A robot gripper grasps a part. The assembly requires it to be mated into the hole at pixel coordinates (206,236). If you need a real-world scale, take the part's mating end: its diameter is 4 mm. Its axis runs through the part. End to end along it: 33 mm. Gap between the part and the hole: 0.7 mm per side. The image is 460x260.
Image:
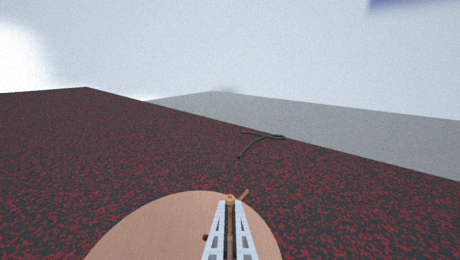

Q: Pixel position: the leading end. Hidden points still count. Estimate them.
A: x=229, y=234
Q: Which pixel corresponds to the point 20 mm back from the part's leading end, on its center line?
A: x=229, y=212
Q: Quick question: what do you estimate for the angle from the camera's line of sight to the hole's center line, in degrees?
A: 39 deg
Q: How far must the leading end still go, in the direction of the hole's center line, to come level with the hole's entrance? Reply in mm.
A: 3 mm
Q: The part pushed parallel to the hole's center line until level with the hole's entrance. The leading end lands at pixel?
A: x=229, y=237
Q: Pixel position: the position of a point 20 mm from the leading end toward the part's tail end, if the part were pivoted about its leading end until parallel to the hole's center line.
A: x=229, y=212
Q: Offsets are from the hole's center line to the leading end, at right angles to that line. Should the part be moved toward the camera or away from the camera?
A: away from the camera
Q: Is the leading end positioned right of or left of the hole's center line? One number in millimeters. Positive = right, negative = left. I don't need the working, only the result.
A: 17
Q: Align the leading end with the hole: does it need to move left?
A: Yes
